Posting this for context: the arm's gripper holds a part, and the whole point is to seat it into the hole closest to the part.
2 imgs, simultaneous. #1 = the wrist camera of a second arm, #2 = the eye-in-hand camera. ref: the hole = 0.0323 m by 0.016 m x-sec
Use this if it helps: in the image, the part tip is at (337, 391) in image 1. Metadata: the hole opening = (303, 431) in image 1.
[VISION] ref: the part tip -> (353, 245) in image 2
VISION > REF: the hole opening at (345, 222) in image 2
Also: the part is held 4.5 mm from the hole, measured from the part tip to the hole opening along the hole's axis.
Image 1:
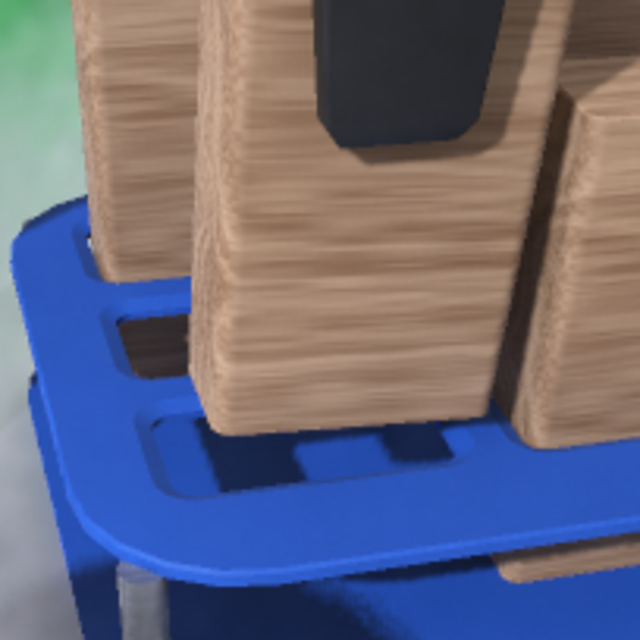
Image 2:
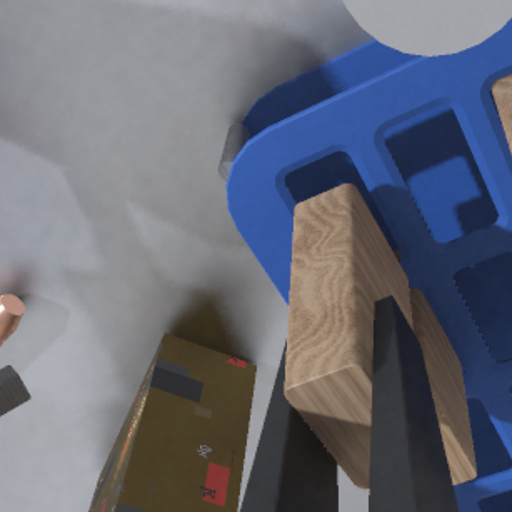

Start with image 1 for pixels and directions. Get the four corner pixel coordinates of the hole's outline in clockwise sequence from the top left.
(147, 410), (417, 378), (463, 453), (175, 492)

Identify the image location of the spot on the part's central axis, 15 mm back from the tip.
(353, 260)

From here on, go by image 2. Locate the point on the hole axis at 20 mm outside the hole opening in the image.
(344, 272)

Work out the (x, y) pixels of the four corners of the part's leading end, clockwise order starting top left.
(291, 206), (352, 179), (410, 282), (353, 304)

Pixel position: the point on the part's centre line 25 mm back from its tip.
(355, 318)

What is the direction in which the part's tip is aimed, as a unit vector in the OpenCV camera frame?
[-0.02, -0.68, 0.74]

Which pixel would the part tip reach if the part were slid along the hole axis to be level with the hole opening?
(353, 234)

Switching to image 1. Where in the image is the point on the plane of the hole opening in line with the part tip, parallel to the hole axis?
(335, 427)

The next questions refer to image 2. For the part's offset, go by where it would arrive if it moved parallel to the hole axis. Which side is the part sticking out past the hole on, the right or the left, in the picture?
right

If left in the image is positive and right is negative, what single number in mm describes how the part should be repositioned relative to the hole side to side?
+1.8 mm

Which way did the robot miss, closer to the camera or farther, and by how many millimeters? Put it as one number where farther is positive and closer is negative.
+3.4 mm

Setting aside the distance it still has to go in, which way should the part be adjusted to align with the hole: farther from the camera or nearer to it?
Nearer

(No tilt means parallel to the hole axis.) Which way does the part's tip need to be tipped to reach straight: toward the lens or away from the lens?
Away from the lens, by 3.1°.

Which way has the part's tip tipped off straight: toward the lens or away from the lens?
Toward the lens, by 3.1°.

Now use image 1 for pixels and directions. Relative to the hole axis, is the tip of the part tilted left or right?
left

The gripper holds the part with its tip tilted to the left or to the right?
The tip is tilted to the left.

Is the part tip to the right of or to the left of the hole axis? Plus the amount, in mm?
right, 3.6 mm

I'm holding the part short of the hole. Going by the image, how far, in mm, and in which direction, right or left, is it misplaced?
3.6 mm, right

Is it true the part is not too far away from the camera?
No
